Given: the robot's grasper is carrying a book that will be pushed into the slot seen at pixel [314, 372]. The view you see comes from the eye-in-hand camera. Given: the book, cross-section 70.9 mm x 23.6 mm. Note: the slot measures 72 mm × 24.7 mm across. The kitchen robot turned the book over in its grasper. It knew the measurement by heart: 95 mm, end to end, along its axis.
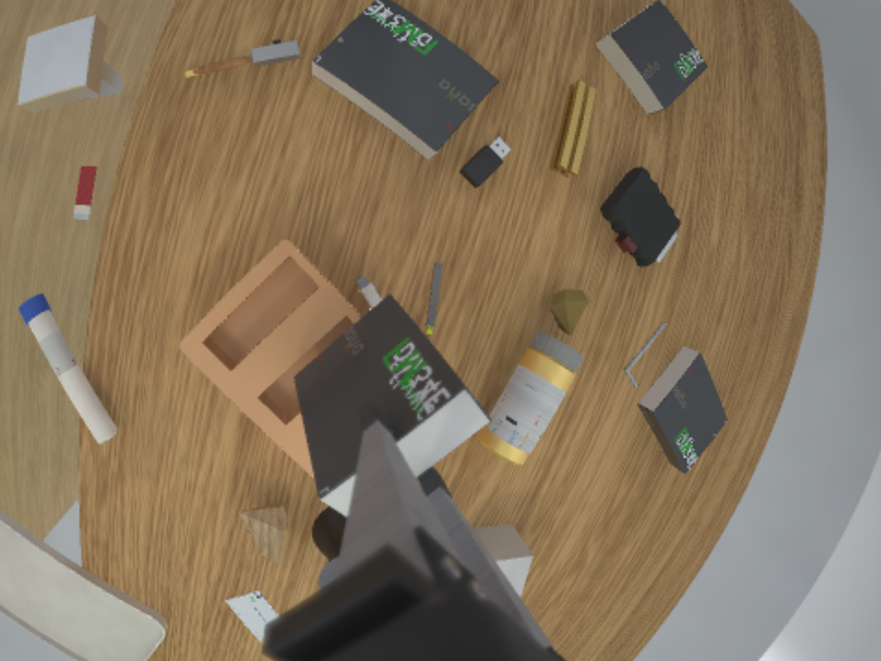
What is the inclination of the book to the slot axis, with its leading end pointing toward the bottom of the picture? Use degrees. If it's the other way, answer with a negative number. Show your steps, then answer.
Leading end at (353, 348)
50 mm back along its center line: (377, 397)
If it were straight, that would be at (362, 371)
The difference has a component of 27.3 px toward the bottom of the picture
At about 2.09 px/mm, that's 27.3 / 2.09 = 13.1 mm
Its rear end leans asin(13.1 / 50) = 15° that way, so its leading end points toward the top of the picture
Answer: -15
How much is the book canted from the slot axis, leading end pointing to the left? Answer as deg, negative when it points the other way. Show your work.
Leading end at (353, 348)
50 mm back along its center line: (377, 397)
If it were straight, that would be at (362, 371)
The difference has a component of 15.6 px to the right
At about 2.17 px/mm, that's 15.6 / 2.17 = 7.2 mm
Its rear end leans asin(7.2 / 50) = 8° that way, so its leading end points to the left
Answer: 8
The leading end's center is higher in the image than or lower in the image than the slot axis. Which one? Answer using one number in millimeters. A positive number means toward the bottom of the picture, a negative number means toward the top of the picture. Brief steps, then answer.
Leading end at (353, 348), slot at (314, 372)
Gap along the axis ≈ 7.9 mm
Pushed straight in, it lands at (352, 345)
Its miss has a component of 26.5 px toward the top of the picture
Scale that way ≈ 1.67 px/mm
Offset = 26.5 / 1.67 = 15.9 mm
Answer: -15.9
